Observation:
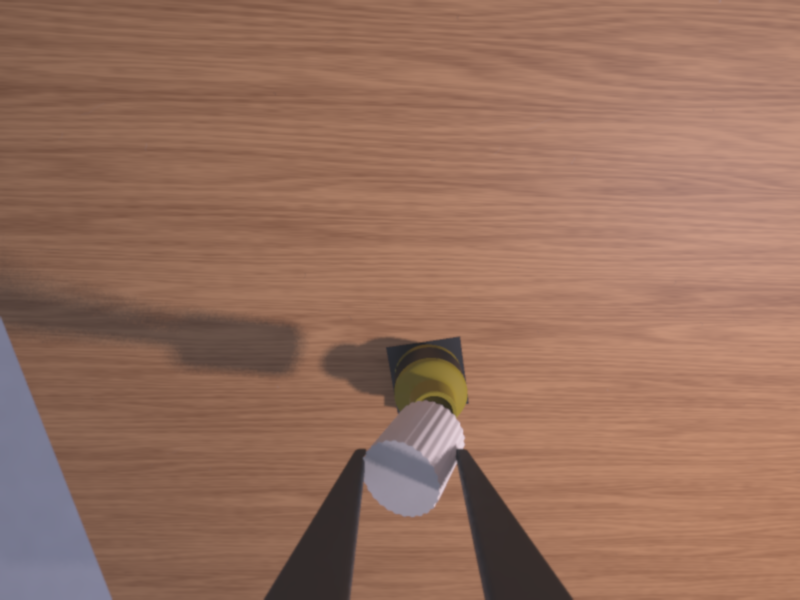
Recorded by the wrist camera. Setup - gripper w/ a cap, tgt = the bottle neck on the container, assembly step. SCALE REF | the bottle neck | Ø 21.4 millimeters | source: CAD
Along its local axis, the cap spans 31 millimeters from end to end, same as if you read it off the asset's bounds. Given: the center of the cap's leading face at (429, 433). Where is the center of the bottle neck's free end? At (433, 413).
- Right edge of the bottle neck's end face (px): (456, 410)
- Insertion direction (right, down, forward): [0.00, -0.26, 0.97]
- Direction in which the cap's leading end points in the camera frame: [0.39, -0.23, 0.89]
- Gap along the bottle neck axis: 20.2 mm
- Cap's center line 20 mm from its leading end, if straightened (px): (433, 464)
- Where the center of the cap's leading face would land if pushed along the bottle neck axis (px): (426, 409)
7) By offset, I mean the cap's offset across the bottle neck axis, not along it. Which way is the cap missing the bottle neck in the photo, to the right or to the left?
It's missing it to the left.
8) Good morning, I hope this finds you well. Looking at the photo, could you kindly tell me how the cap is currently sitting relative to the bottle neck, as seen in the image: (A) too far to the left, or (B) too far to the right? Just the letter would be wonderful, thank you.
A
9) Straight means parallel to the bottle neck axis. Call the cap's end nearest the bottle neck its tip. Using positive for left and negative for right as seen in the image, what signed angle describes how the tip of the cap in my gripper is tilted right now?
-23°
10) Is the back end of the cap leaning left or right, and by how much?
Left, 23°
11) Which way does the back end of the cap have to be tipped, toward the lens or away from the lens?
Away from the lens
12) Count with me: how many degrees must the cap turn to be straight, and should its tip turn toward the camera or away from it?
4 degrees, toward the camera.
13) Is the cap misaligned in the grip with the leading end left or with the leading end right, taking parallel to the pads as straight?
Right
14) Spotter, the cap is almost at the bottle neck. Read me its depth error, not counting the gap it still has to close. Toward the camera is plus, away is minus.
+2.6 mm
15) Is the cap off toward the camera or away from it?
toward
